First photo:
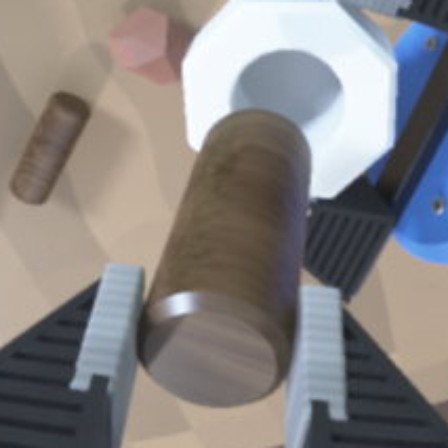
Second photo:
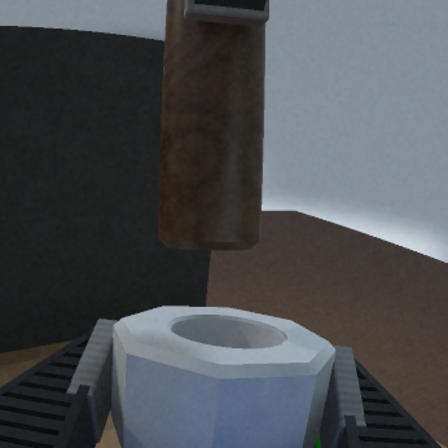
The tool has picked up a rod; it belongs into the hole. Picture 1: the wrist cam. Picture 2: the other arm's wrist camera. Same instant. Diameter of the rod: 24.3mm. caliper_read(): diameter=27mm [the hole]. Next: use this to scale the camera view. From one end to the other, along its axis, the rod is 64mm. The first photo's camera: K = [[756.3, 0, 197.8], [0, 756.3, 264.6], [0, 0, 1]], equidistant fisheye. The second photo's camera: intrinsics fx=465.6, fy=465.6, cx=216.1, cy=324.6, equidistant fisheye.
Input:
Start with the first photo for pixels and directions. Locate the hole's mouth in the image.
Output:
(289, 104)

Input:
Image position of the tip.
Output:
(257, 155)

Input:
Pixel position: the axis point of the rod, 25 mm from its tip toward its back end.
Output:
(242, 219)

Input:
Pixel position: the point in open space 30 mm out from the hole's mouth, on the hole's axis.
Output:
(284, 159)

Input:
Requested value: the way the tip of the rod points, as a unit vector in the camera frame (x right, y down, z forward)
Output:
[0.17, -0.60, 0.78]

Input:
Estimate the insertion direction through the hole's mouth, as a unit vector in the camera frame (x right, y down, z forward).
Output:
[0.14, -0.55, 0.82]

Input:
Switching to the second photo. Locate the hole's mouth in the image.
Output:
(227, 329)

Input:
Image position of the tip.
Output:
(209, 247)

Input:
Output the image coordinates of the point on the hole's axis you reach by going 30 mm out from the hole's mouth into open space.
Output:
(241, 202)

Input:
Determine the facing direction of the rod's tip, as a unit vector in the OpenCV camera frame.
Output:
[-0.03, 0.97, 0.24]

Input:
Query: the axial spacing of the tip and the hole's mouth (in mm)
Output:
18.6

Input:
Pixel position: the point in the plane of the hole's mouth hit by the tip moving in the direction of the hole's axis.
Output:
(201, 322)

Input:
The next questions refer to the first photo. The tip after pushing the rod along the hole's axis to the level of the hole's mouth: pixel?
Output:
(262, 121)

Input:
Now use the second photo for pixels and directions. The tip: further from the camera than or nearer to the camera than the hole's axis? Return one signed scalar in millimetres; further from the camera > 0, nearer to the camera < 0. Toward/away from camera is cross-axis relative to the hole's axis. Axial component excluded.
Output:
+4.4

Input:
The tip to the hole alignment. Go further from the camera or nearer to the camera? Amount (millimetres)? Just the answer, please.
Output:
4.4 mm nearer

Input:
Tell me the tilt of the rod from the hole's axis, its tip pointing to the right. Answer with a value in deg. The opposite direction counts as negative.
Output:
+4

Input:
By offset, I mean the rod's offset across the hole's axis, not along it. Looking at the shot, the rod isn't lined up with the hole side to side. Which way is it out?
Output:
Left

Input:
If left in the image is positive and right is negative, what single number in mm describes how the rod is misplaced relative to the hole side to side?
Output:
+6.4 mm
